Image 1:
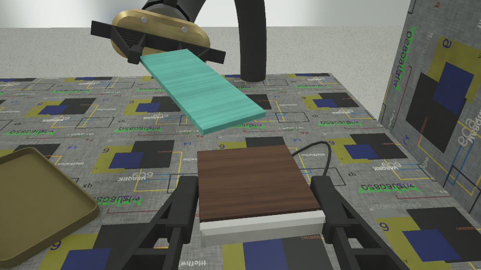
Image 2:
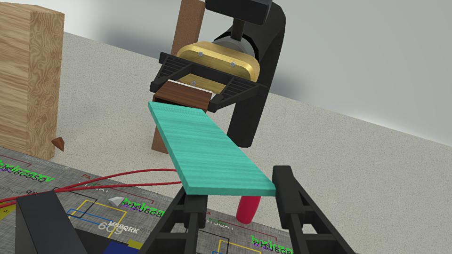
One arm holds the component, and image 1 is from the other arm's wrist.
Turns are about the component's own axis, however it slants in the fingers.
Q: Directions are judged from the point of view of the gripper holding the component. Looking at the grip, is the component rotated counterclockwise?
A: No

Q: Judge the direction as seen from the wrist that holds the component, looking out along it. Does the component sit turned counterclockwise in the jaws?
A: No

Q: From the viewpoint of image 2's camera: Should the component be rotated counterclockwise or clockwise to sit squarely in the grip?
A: Counterclockwise

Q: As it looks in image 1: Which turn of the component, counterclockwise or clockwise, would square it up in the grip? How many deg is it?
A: 16° clockwise
